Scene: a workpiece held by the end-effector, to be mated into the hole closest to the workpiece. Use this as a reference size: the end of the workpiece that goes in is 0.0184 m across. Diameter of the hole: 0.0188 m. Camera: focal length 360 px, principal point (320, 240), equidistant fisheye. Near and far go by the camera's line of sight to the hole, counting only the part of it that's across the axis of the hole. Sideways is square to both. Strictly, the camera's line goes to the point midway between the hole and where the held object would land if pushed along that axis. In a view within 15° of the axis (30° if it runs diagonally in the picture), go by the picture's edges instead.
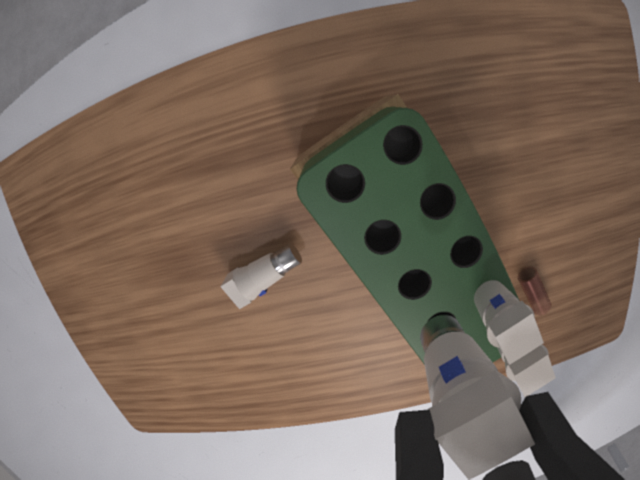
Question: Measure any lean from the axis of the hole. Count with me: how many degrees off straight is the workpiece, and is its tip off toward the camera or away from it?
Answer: 8 degrees, away from the camera.
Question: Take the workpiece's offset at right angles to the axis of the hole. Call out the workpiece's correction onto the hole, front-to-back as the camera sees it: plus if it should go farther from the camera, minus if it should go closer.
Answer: +10.3 mm
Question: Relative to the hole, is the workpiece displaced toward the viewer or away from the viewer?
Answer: Toward the viewer
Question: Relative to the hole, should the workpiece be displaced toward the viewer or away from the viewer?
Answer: Away from the viewer
